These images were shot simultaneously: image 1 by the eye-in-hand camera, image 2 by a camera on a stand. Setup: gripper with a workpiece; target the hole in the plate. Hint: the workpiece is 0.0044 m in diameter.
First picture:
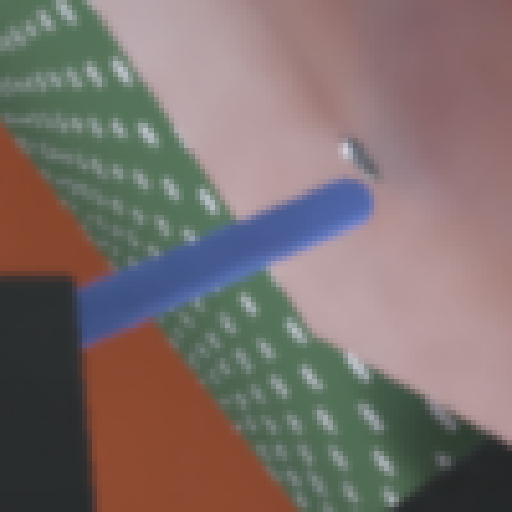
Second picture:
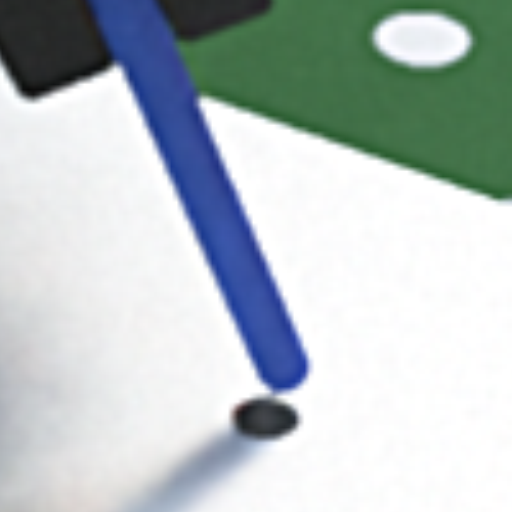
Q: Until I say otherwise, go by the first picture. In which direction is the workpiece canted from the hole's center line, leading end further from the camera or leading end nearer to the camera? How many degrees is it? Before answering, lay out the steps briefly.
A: If it were straight, the workpiece would be seen about 74° from end-on
It's seen about 56° from end-on
Its tail end leans 74 - 56 = 18° nearer to the camera, so its leading end points further from the camera
Final answer: 18° further
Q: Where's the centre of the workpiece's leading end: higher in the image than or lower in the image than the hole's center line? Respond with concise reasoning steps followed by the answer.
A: Leading end at (367, 194), hole at (360, 158)
Gap along the axis ≈ 1.1 mm
Pushed straight in, it lands at (377, 187)
Its miss has a component of 33.5 px toward the bottom of the picture
Scale that way ≈ 11.79 px/mm
Offset = 33.5 / 11.79 = 2.8 mm
Final answer: lower
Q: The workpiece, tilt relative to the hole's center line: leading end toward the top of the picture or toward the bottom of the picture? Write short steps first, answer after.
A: Leading end at (367, 194)
20 mm back along its center line: (177, 276)
If it were straight, that would be at (182, 323)
The difference has a component of 40.9 px toward the top of the picture
At about 12.19 px/mm, that's 40.9 / 12.19 = 3.4 mm
Its tail end leans asin(3.4 / 20) = 10° that way, so its leading end points toward the bottom of the picture
Final answer: down
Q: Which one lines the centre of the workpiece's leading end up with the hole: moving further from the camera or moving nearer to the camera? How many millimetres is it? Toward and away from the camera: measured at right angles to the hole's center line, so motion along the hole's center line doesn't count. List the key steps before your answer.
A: The first picture: leading end at (367, 194), hole at (360, 158)
The second picture: leading end at (291, 386), hole at (266, 417)
Let g be the gap along the axis, d the offset away from the first picture's camera, and s the offset downward in the first picture
s ≈ 2.8 mm
In the first picture it looks 1.4 mm out along the axis: 0.96 g + 0.29 d = 1.4
In the second picture it looks 1.8 mm across the axis (right is positive): 0.98 d + 0.21 s = 1.8
Solving: g = 1.1 mm, d = 1.2 mm
Final answer: 1.2 mm nearer
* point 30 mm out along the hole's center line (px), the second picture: (282, 81)
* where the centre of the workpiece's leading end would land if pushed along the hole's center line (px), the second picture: (291, 398)
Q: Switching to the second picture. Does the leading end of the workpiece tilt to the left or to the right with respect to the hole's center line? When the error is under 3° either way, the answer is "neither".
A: right
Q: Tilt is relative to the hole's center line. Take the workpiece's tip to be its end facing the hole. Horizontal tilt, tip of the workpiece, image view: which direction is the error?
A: Right
